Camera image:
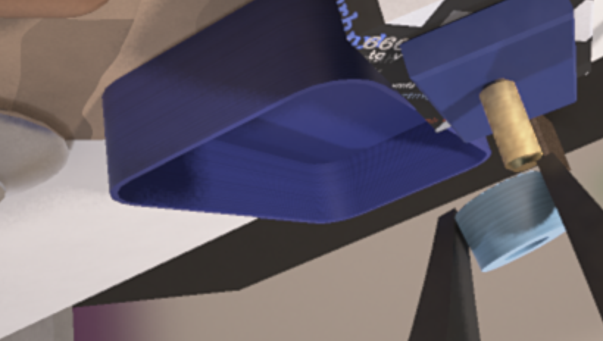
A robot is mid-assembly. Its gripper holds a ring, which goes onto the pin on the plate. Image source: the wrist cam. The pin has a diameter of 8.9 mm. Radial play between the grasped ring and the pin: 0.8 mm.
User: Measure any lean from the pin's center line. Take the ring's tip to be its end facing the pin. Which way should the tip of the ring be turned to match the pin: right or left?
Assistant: Right

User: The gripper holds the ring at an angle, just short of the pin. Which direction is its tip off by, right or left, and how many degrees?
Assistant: Left, 9 degrees

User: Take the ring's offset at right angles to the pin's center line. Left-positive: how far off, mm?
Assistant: 7.9 mm

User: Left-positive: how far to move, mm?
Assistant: -7.9 mm

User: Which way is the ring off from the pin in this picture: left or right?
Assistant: left

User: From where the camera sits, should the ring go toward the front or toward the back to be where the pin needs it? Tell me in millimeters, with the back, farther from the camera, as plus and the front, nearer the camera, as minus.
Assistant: +3.5 mm

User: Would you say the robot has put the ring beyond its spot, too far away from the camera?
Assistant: No
